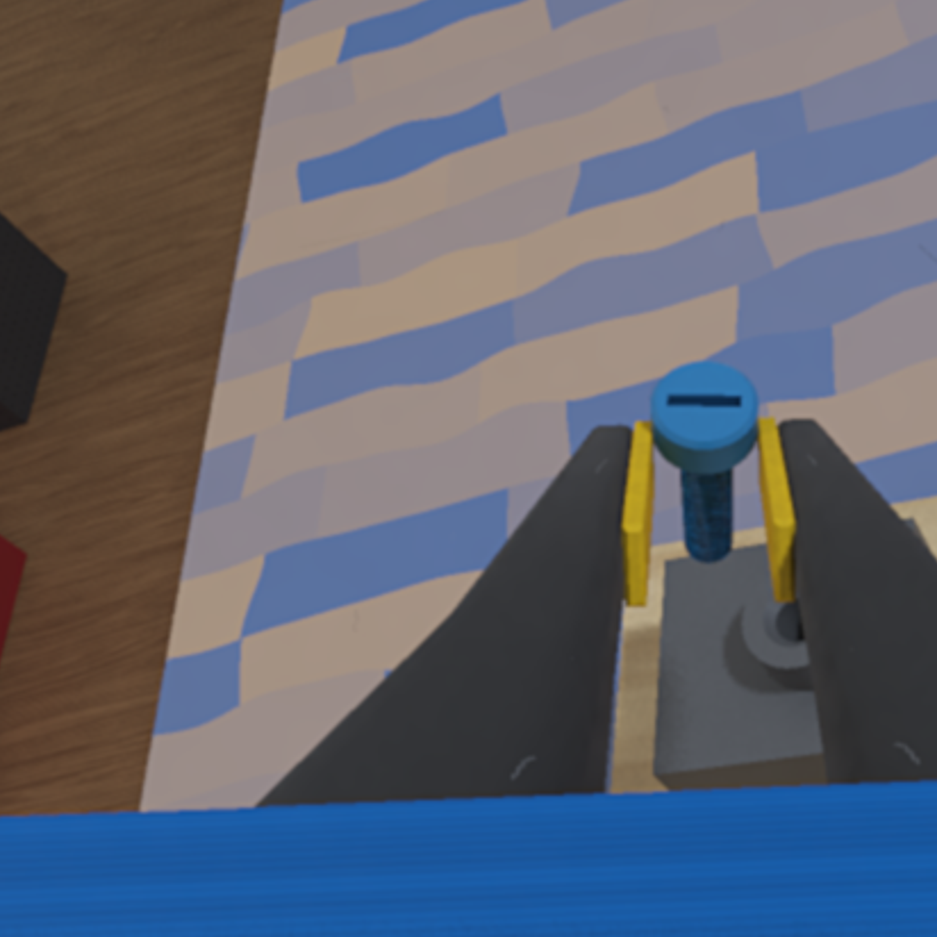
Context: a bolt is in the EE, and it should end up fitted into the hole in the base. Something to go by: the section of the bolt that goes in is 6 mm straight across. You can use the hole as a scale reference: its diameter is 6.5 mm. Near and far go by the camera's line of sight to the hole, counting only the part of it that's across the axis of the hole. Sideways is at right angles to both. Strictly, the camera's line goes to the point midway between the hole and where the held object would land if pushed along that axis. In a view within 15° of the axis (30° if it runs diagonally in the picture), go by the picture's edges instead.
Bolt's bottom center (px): (708, 542)
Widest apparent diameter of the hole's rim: 49 px
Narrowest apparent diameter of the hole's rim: 42 px
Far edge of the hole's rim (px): (783, 598)
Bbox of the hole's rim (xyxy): [772, 592, 818, 637]
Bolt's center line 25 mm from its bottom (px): (705, 421)
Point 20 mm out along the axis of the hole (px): (742, 541)
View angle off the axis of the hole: 33°
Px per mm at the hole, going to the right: 7.6
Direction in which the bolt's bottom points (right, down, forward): [0.00, 0.63, 0.78]
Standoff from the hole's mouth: 27 mm
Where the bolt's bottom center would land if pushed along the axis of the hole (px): (783, 641)
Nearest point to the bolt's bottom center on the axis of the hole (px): (723, 514)
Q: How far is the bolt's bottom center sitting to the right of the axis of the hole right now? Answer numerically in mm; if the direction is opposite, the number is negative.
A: -3
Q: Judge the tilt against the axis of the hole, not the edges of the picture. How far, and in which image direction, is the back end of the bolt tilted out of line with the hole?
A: 17° to the right
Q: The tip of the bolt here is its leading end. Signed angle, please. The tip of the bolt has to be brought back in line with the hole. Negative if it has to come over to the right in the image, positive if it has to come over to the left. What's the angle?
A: -17°
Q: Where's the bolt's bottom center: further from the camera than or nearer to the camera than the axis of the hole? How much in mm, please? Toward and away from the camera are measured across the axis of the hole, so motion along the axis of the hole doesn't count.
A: Nearer, 2 mm
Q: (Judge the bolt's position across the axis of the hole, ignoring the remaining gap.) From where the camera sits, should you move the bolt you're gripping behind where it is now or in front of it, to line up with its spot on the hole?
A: Behind
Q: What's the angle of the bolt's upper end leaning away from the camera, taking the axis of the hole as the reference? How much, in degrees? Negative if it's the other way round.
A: -11
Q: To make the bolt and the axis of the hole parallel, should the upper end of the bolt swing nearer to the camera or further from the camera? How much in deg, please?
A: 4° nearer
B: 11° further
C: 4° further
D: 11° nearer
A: B
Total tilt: 20°
